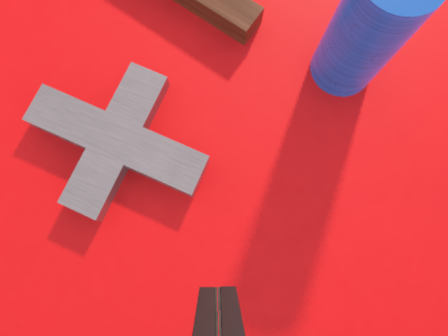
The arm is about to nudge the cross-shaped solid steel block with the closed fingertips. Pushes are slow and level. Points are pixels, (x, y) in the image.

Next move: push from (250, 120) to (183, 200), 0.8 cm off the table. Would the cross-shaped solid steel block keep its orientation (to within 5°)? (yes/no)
no
